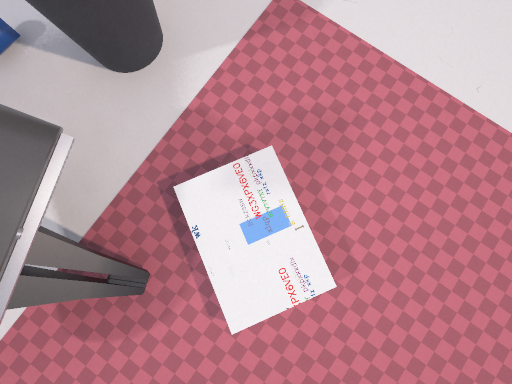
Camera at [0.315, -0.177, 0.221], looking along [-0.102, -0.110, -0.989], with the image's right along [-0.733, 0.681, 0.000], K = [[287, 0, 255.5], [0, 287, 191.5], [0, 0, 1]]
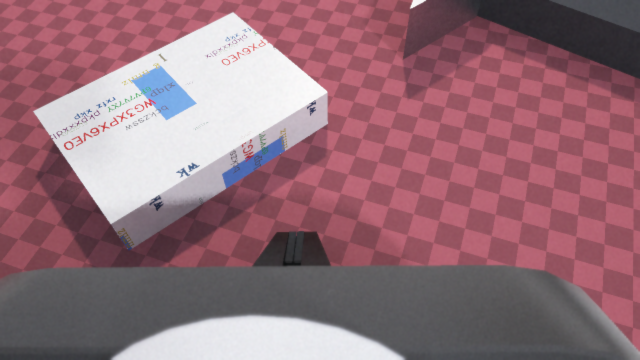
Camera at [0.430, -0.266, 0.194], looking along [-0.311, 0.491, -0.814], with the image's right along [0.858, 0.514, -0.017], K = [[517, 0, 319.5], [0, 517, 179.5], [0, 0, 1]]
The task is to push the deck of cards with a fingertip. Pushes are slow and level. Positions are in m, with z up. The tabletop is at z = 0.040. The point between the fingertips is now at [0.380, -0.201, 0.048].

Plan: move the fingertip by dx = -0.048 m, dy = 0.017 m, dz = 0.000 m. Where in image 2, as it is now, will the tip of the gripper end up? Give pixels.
[212, 144]

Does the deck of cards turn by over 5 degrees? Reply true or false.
false

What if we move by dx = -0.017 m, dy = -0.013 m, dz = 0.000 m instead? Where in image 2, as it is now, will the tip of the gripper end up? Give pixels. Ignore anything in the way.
[231, 245]

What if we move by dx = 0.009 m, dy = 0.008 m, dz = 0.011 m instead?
[335, 214]

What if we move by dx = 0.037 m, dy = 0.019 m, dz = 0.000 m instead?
[426, 244]
